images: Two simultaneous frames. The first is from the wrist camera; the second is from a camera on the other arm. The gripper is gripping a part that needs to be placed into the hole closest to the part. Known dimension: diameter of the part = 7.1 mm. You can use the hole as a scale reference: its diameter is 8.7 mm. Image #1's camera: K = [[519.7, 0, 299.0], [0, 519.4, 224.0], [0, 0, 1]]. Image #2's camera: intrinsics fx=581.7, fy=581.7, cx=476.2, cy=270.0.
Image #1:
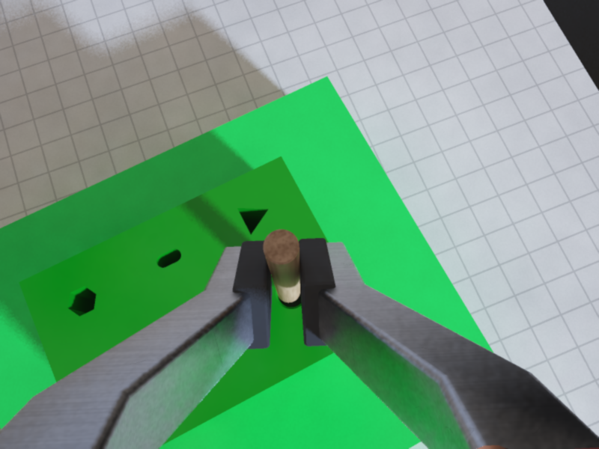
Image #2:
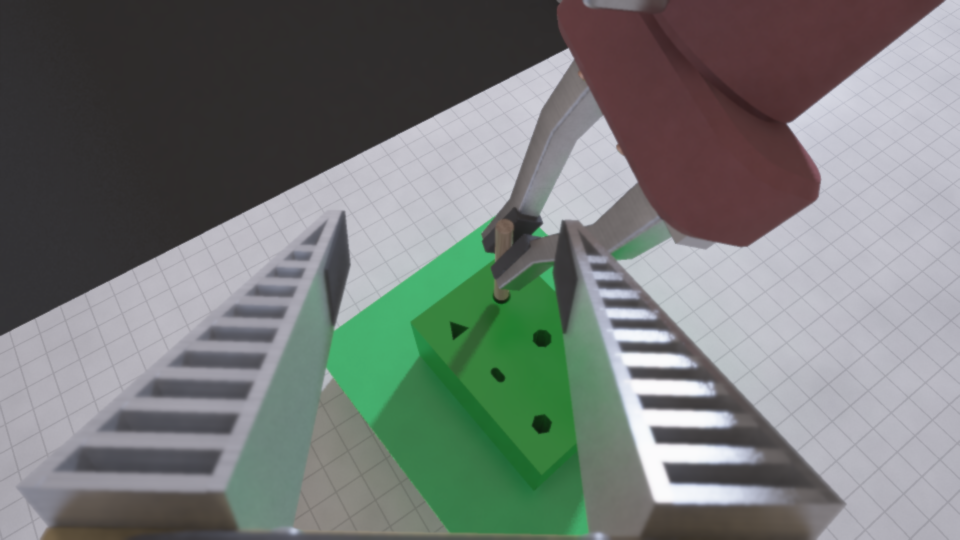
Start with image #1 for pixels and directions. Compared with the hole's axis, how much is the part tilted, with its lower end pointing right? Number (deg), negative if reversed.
0
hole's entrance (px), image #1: (291, 293)
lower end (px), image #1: (288, 291)
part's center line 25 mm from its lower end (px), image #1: (286, 277)
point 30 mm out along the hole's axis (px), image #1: (289, 277)
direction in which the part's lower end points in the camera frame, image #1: [0.00, 0.27, 0.96]
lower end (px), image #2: (501, 293)
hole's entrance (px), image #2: (501, 295)
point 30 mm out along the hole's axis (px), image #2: (502, 266)
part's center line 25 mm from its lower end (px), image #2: (502, 269)
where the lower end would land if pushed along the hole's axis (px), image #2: (501, 297)
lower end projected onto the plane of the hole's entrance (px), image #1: (289, 292)
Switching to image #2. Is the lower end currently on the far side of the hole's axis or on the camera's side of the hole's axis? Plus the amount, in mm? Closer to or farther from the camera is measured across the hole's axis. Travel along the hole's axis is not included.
0.7 mm to the camera's side
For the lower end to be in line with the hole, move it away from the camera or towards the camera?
away
